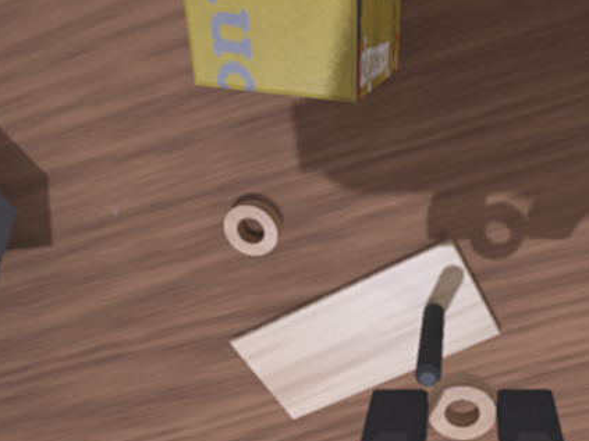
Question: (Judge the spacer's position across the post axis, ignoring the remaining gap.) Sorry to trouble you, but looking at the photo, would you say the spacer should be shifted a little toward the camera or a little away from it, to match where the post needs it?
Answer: away
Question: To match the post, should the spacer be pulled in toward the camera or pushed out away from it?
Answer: Pushed out
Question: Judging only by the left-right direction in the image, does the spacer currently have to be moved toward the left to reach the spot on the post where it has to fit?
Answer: Yes
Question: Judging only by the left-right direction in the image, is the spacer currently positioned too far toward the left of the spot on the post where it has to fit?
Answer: No
